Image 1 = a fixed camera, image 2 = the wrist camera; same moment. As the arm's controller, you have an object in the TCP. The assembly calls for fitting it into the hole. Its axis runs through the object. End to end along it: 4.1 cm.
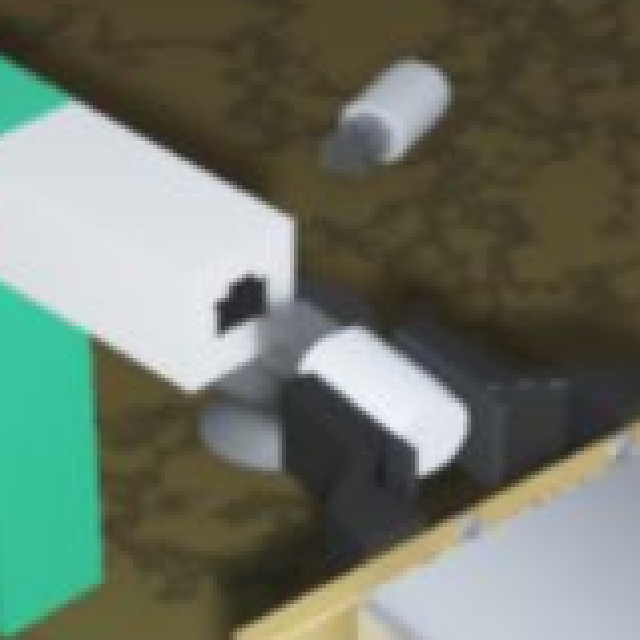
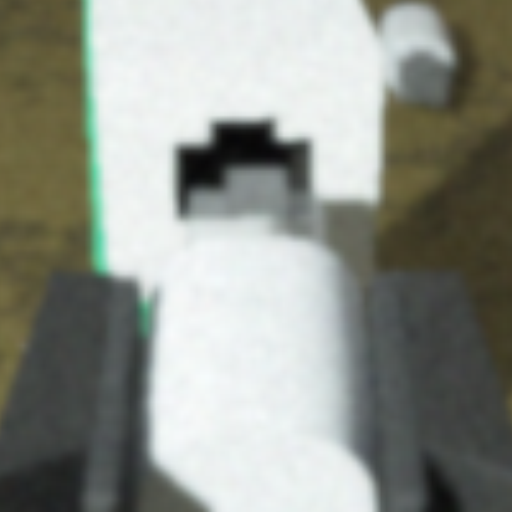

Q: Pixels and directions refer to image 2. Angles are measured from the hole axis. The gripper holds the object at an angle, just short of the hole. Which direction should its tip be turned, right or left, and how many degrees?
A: Left, 7 degrees

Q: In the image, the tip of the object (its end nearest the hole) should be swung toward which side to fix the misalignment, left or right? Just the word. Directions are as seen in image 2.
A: left

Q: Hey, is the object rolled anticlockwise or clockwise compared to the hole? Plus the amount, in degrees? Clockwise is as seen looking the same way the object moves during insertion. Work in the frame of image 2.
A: 0°

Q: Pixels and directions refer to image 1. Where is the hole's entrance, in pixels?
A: (241, 306)

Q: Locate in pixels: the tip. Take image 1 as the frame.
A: (278, 326)

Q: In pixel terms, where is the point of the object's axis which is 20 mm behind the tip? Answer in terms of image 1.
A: (351, 381)

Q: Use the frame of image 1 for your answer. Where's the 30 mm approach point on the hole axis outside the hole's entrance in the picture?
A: (365, 376)

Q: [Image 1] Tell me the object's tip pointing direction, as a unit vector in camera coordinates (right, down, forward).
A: [-0.70, -0.52, 0.49]

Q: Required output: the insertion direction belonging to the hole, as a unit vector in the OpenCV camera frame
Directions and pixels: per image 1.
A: [-0.78, -0.45, 0.44]

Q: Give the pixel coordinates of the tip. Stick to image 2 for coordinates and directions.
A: (255, 223)

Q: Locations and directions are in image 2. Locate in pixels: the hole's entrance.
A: (243, 179)

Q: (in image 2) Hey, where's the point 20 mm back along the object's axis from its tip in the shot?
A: (256, 347)

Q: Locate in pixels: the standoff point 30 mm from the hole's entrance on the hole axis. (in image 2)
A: (284, 348)

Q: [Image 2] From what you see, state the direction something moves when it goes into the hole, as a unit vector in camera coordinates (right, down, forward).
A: [-0.11, -0.48, 0.87]

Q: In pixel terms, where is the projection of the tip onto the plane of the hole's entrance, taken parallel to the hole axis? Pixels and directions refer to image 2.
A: (245, 179)

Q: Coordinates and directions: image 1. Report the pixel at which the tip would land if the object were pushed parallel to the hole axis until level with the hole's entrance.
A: (242, 305)
